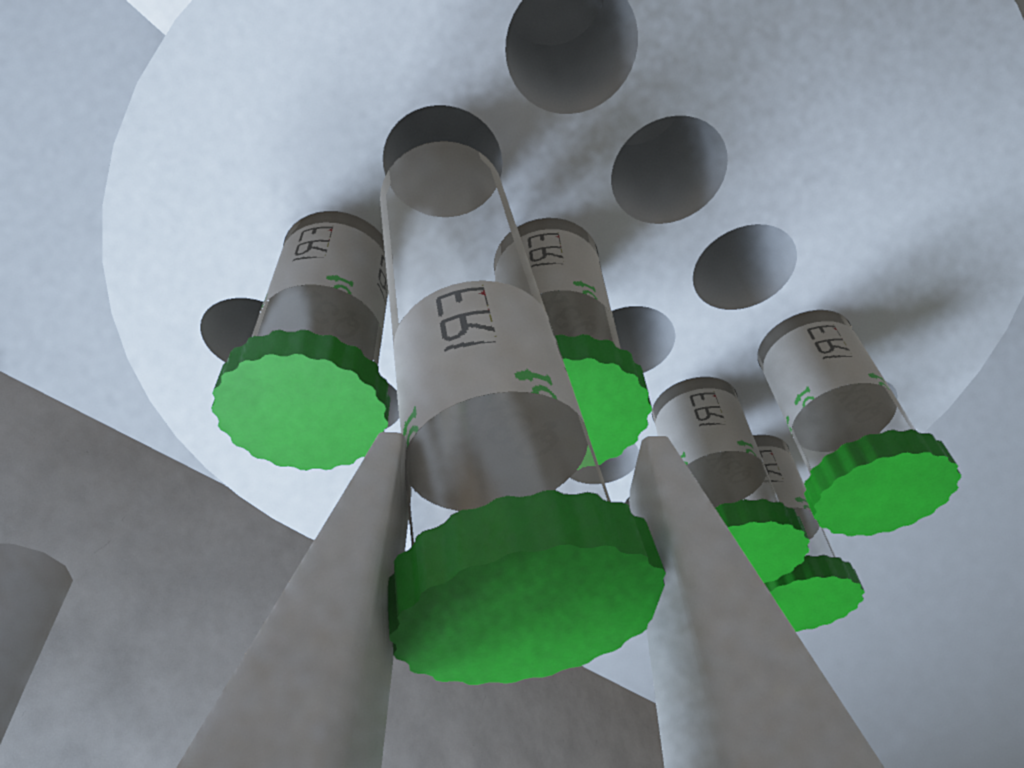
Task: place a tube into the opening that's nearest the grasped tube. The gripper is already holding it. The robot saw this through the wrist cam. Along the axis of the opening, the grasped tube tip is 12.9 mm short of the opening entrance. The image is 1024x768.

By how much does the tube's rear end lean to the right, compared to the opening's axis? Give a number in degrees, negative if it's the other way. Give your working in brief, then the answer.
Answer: Leading end at [442, 198]
50 mm back along its center line: [472, 338]
If it were straight, that would be at [435, 337]
The difference has a component of 36.8 px to the right
At about 5.54 px/mm, that's 36.8 / 5.54 = 6.6 mm
Its rear end leans asin(6.6 / 50) = 8° that way, so its leading end points to the left
=> 8
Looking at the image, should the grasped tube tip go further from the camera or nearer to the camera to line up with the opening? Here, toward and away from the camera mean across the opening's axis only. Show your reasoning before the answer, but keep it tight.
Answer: Leading end at [442, 198], opening at [442, 164]
Gap along the axis ≈ 12.9 mm
Pushed straight in, it lands at [443, 172]
Its miss has a component of 7.4 px further from the camera
Scale that way ≈ 3.81 px/mm
Offset = 7.4 / 3.81 = 1.9 mm
=> Nearer
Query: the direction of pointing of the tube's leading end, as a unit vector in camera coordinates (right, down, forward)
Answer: [-0.18, -0.70, 0.69]
